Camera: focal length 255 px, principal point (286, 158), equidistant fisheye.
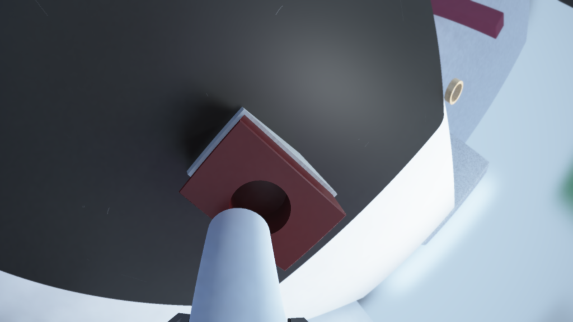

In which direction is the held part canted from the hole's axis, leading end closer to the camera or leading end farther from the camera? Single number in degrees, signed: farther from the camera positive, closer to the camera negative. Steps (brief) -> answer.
Leading end at (238, 235)
50 mm back along its center line: (237, 302)
If it were straight, that would be at (230, 300)
The difference has a component of 1.8 px farther from the camera
At about 1.67 px/mm, that's 1.8 / 1.67 = 1.1 mm
Its rear end leans asin(1.1 / 50) = 1° that way, so its leading end points closer to the camera
=> -1

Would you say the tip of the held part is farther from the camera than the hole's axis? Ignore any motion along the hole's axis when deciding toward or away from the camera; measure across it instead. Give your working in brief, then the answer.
Leading end at (238, 235), hole at (259, 209)
Gap along the axis ≈ 7.8 mm
Pushed straight in, it lands at (239, 228)
Its miss has a component of 20.8 px farther from the camera
Scale that way ≈ 1.53 px/mm
Offset = 20.8 / 1.53 = 13.6 mm
=> Yes

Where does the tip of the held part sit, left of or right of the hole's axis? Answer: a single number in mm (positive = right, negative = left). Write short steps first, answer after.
Leading end at (238, 235), hole at (259, 209)
Gap along the axis ≈ 7.8 mm
Pushed straight in, it lands at (239, 228)
Its miss has a component of 18.8 px left
Scale that way ≈ 1.75 px/mm
Offset = 18.8 / 1.75 = 10.7 mm
=> -10.7

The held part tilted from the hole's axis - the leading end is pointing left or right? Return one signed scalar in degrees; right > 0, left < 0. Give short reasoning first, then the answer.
Leading end at (238, 235)
50 mm back along its center line: (237, 302)
If it were straight, that would be at (230, 300)
The difference has a component of 7.2 px right
At about 2.55 px/mm, that's 7.2 / 2.55 = 2.8 mm
Its rear end leans asin(2.8 / 50) = 3° that way, so its leading end points left
=> -3

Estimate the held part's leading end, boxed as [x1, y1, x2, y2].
[207, 208, 269, 259]

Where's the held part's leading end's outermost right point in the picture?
(269, 237)

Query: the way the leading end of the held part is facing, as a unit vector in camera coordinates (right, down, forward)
[-0.15, -0.27, 0.95]

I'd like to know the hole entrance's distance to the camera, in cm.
14.5 cm

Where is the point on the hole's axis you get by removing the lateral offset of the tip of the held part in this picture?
(259, 215)
